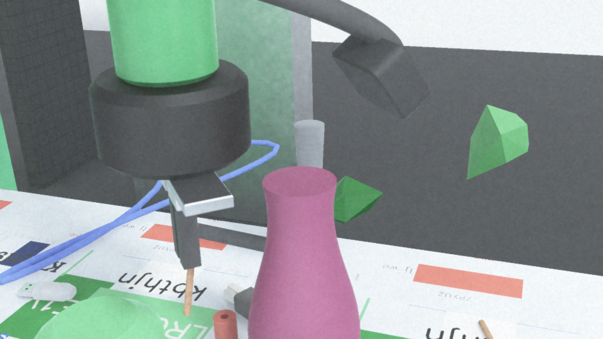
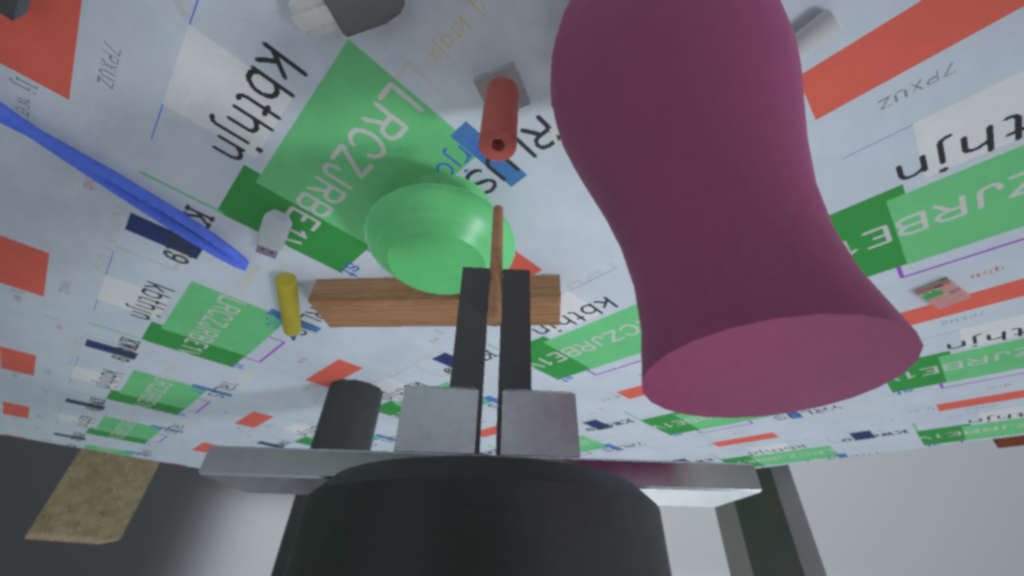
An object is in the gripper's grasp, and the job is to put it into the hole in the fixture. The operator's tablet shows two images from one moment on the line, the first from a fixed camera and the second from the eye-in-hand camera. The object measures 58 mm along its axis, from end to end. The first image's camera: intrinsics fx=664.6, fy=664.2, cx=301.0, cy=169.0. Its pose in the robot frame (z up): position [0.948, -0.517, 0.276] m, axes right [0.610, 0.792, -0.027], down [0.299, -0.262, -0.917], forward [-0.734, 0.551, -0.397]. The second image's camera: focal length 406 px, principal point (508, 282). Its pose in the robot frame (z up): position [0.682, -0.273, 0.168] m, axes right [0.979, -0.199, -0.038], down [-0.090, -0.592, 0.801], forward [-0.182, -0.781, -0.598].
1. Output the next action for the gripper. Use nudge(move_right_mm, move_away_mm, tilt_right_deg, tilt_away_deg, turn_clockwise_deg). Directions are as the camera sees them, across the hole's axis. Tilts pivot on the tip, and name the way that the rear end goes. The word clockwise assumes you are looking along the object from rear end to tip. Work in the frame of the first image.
nudge(21.5, 6.1, -9, 0, 0)
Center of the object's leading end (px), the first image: (186, 313)
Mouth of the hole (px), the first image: (224, 316)
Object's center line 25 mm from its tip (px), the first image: (190, 276)
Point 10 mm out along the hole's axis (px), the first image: (223, 301)
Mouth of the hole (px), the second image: (497, 145)
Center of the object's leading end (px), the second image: (498, 209)
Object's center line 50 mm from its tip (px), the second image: (494, 302)
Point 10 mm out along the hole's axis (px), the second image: (496, 163)
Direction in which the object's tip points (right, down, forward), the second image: [0.00, -0.69, 0.72]
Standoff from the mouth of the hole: 9.4 mm
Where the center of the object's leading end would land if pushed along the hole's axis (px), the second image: (499, 193)
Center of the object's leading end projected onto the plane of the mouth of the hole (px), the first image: (188, 327)
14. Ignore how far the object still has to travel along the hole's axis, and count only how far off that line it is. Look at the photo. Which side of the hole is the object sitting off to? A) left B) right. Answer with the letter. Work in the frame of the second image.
B
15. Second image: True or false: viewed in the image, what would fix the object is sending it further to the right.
False
